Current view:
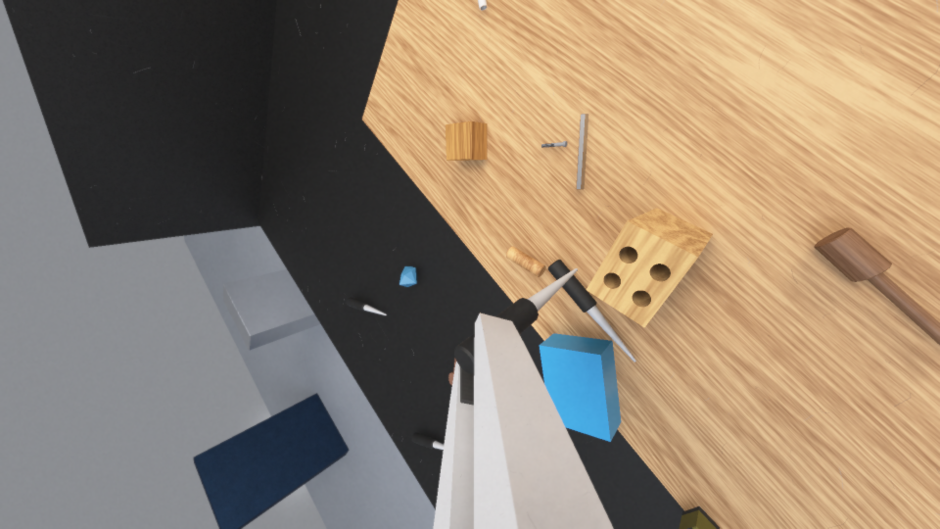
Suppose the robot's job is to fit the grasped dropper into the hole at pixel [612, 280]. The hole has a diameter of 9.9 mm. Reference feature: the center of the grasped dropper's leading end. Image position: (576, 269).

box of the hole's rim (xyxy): [603, 272, 620, 288]
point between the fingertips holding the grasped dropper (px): (482, 340)
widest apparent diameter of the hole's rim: 18 px
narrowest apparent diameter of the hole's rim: 16 px
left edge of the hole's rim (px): (603, 278)
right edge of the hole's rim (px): (620, 282)
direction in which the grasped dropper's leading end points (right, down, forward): [0.69, -0.39, 0.62]
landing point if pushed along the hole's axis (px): (576, 269)
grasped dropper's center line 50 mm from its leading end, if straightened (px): (537, 292)
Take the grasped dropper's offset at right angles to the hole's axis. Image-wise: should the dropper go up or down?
Down
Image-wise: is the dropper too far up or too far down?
Too far up
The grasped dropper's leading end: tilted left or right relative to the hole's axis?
right
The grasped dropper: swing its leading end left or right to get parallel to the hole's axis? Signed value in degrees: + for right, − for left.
-4.2
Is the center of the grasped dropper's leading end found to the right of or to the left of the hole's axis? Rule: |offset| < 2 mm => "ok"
left
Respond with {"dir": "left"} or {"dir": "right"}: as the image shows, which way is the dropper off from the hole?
{"dir": "left"}
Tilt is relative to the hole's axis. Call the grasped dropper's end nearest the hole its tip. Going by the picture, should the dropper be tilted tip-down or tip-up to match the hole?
tip-down
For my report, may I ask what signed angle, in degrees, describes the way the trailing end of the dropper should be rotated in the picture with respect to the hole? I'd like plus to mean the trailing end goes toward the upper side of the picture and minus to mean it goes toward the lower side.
+10.9°
